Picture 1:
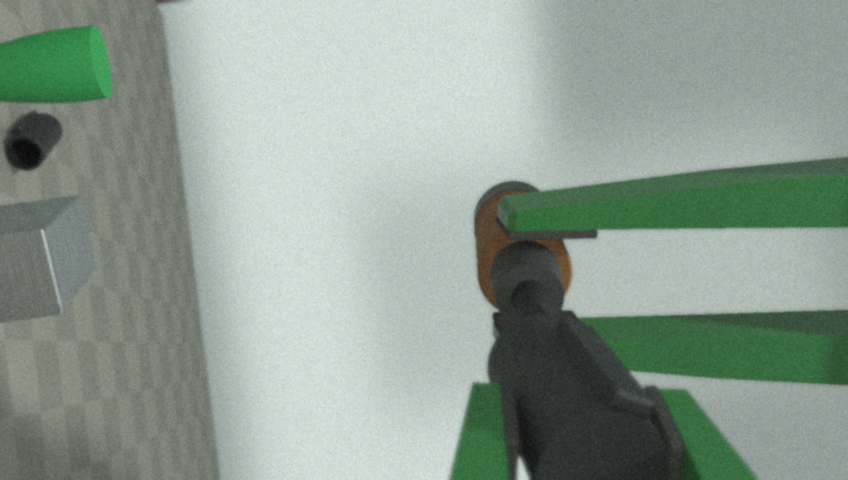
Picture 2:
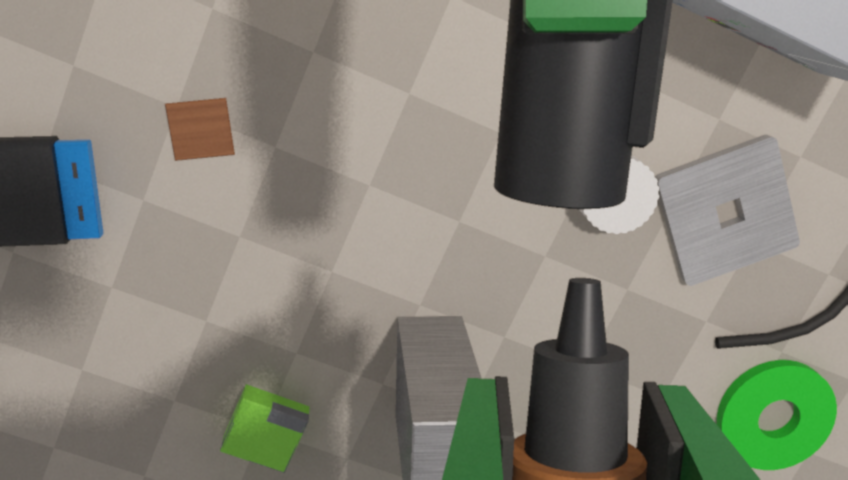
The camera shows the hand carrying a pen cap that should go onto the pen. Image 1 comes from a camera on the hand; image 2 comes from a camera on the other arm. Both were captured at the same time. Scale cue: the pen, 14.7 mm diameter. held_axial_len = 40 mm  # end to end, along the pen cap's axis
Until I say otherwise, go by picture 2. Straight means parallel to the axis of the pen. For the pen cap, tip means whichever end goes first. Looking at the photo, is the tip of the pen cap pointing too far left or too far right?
It's pointing too far left.
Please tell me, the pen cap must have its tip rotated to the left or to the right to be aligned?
To the right.
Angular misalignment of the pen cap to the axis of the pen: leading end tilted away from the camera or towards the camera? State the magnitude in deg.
7 degrees away
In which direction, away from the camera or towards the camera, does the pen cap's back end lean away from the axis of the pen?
towards
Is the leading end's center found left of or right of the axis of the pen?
left
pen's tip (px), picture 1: (534, 316)
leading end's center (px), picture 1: (538, 364)
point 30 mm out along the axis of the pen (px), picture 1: (549, 387)
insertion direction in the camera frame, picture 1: [0.04, -0.28, 0.96]
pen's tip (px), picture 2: (584, 280)
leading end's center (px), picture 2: (558, 193)
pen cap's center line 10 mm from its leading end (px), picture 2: (566, 120)
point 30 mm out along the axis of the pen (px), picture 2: (597, 60)
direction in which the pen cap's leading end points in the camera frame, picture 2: [-0.06, 0.96, 0.29]
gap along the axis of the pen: 12.1 mm
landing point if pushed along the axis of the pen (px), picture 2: (554, 279)
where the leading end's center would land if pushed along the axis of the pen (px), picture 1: (533, 337)
